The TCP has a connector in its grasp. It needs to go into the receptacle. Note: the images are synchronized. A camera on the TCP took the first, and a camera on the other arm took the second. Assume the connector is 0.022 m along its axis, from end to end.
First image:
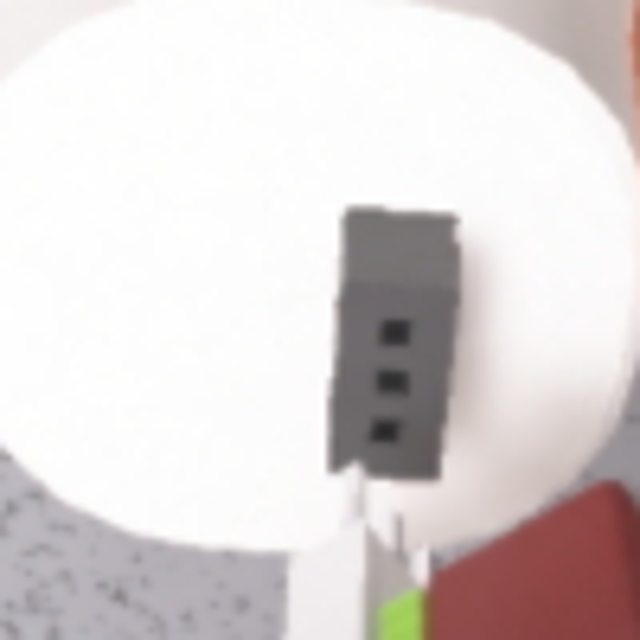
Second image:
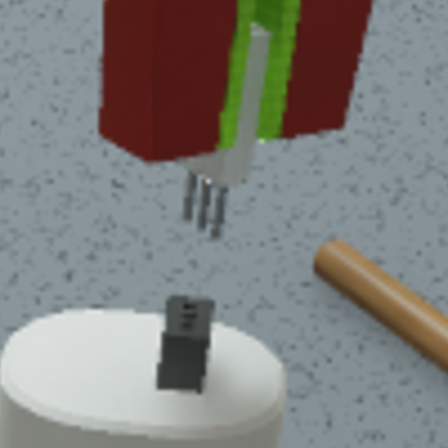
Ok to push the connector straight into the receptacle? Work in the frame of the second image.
No. Turn the connector 39° clockwise, as seen from its tail end. Then slide it straight in.
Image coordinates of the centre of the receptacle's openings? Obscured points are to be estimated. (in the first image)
(391, 384)
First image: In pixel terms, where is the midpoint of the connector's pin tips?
(390, 515)
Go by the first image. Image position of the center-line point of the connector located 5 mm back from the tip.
(390, 587)
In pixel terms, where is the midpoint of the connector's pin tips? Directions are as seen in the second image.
(201, 229)
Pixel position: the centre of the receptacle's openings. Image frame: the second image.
(189, 316)
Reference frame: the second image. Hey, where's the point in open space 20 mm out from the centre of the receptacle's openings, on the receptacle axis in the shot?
(214, 136)
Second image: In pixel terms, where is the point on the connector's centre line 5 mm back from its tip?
(207, 184)
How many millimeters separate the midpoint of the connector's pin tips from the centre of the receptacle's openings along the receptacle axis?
9.8 mm
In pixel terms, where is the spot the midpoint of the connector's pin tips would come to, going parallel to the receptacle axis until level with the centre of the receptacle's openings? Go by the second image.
(188, 316)
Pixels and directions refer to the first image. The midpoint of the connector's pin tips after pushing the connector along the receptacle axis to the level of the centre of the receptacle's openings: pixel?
(391, 384)
